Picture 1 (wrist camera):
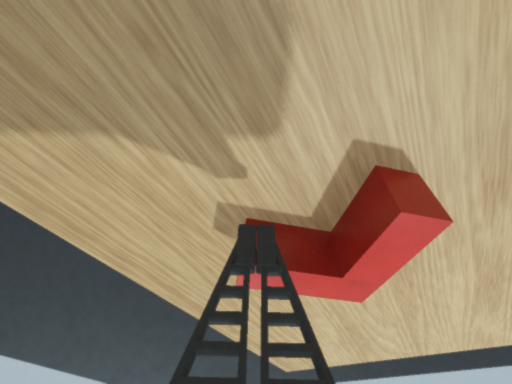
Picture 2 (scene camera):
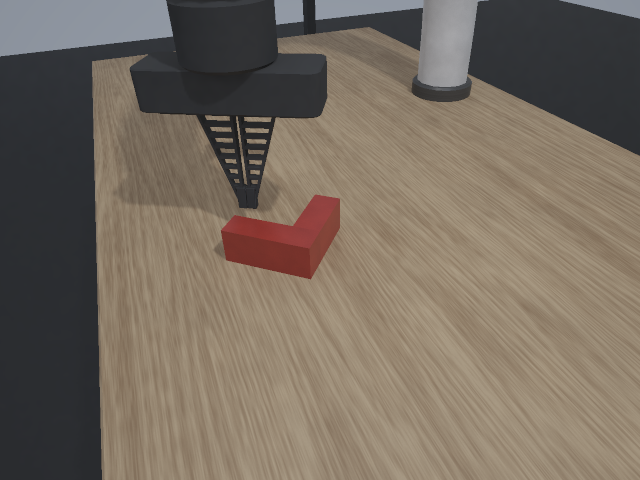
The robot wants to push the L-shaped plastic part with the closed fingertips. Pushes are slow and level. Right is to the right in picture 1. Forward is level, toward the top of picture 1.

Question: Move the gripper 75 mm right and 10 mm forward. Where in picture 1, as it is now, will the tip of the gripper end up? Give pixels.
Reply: [425, 217]

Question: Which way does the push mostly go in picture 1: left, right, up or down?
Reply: right

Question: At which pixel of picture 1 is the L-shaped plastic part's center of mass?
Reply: [332, 248]

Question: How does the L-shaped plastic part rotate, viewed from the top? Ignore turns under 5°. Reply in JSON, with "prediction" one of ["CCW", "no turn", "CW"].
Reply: {"prediction": "CW"}
